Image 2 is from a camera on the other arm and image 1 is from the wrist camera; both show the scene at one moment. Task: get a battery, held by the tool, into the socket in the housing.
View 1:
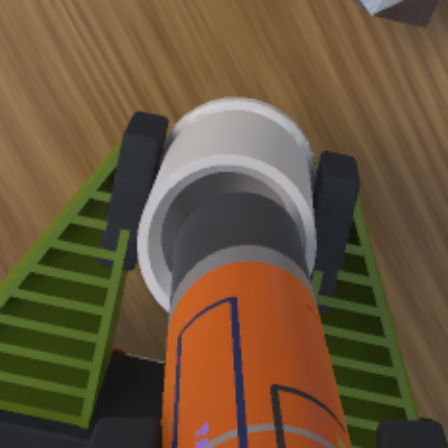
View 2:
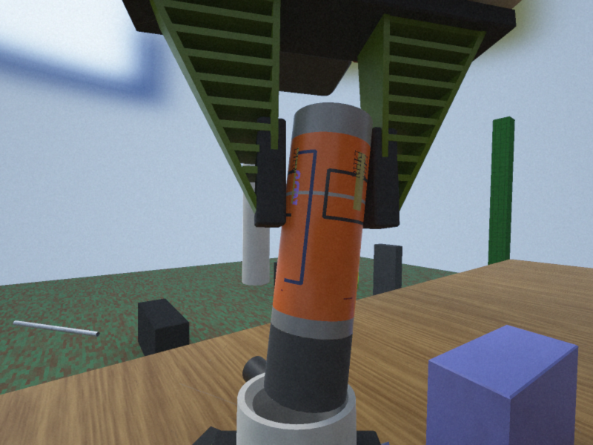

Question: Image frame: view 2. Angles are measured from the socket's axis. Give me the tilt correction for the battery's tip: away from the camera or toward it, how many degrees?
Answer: Toward the camera, 2°
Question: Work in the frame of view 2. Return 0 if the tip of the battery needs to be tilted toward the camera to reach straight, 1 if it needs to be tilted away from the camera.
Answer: 0
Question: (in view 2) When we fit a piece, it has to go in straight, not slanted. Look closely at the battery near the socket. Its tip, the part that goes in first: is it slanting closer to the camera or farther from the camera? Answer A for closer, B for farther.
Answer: B
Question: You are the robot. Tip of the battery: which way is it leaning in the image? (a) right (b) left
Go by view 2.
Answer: b
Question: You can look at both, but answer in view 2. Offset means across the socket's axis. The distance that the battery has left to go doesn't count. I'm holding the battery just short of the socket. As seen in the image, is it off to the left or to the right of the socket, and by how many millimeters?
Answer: To the right, 2 mm
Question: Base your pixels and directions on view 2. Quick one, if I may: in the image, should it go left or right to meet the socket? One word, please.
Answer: left
